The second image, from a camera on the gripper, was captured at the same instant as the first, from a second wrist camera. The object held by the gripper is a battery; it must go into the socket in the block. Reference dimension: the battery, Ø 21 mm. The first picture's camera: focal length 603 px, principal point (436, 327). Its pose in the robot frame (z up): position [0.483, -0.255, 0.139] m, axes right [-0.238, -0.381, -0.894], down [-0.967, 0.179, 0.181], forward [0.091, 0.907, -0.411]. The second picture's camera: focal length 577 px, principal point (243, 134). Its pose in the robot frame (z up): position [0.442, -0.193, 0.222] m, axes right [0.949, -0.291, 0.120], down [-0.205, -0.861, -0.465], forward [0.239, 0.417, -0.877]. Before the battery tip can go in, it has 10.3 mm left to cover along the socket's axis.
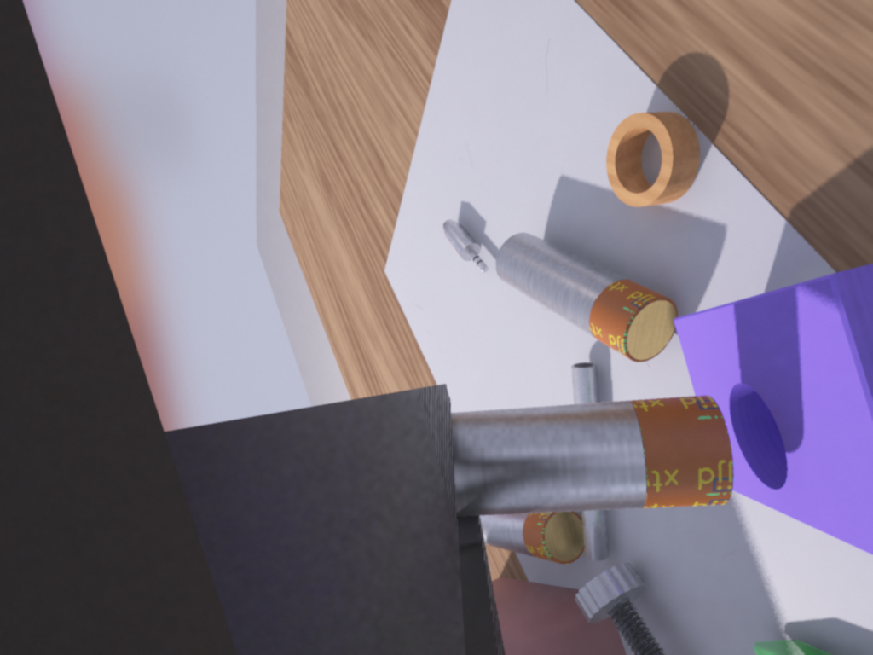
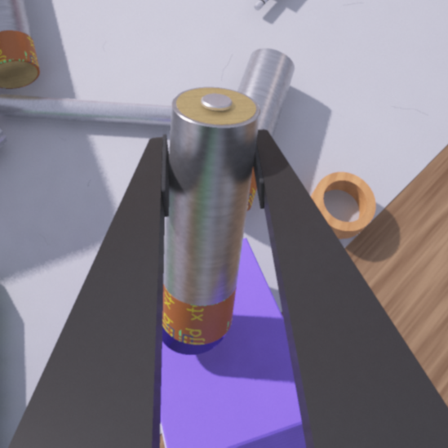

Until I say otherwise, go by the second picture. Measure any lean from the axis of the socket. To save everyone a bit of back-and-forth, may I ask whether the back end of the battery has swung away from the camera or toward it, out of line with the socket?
Away
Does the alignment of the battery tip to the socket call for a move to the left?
Yes
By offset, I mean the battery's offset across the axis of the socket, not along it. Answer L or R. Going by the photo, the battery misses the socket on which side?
R
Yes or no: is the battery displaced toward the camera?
Yes
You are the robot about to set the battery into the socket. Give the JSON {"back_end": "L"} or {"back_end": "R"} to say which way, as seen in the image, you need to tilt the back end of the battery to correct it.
{"back_end": "L"}
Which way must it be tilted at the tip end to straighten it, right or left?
right
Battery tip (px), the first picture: (715, 448)
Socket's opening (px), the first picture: (756, 435)
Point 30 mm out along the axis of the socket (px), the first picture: (611, 469)
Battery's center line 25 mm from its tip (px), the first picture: (585, 456)
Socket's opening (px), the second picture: (193, 323)
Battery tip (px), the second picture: (196, 316)
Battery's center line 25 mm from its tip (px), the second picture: (202, 251)
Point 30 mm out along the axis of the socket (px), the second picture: (185, 258)
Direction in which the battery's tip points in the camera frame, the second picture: [-0.11, 0.87, 0.48]
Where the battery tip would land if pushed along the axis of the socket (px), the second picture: (199, 337)
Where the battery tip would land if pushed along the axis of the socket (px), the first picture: (768, 436)
